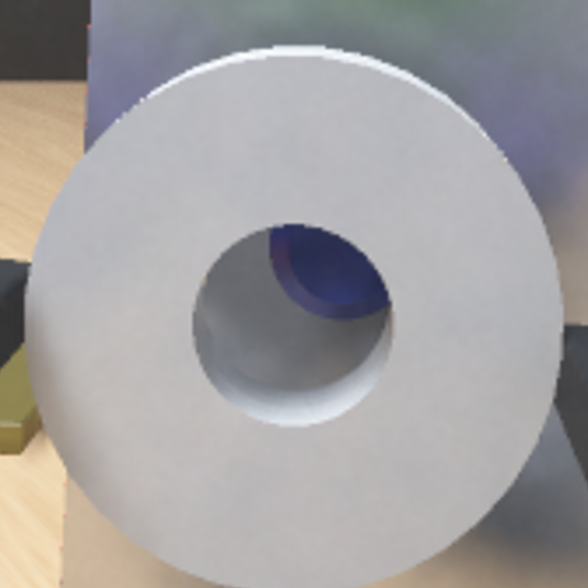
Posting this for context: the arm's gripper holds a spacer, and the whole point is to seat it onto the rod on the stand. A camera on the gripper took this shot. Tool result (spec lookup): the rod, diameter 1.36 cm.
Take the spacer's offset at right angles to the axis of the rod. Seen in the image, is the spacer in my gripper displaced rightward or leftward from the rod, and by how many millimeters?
Leftward, 4.1 mm
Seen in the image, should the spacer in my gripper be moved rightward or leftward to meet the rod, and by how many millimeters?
Rightward, 4.1 mm
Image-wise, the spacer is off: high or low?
Low
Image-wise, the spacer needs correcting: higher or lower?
Higher
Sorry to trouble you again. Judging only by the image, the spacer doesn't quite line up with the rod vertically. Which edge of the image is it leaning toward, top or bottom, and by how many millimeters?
Bottom, 3.8 mm
